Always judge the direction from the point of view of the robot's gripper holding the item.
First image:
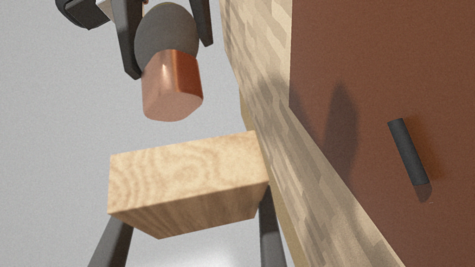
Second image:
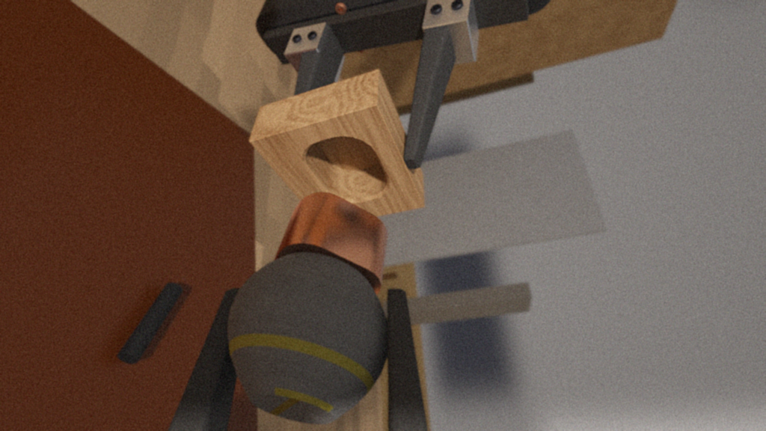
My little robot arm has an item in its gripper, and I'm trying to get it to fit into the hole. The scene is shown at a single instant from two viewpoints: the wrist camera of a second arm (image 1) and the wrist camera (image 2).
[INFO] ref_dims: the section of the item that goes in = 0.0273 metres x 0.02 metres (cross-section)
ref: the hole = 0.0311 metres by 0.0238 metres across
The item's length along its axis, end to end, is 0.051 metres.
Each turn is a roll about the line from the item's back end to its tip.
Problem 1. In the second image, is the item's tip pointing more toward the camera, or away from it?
away
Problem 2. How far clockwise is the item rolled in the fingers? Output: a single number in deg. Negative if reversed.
32
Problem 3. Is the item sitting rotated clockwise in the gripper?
yes
